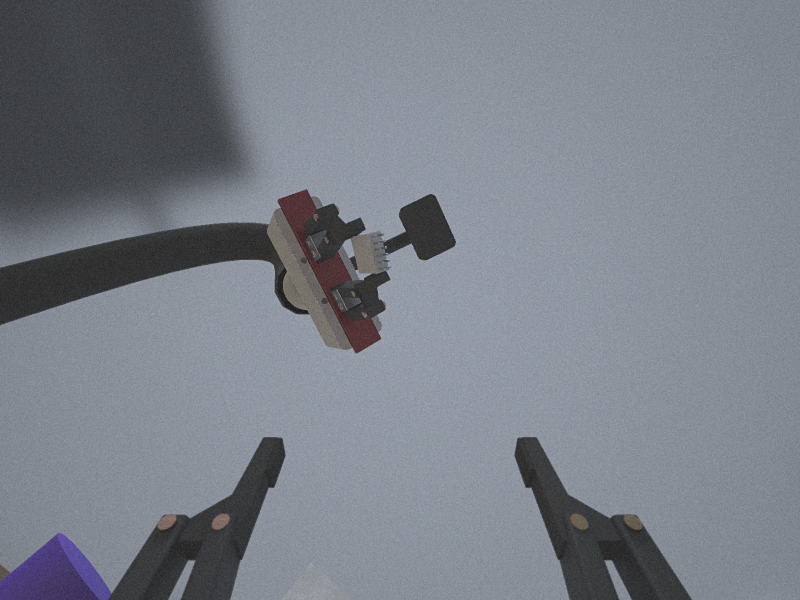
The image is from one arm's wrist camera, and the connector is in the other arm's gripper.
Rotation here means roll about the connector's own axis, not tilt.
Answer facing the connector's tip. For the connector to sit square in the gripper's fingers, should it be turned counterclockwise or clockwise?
Counterclockwise

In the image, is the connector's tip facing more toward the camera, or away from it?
Toward
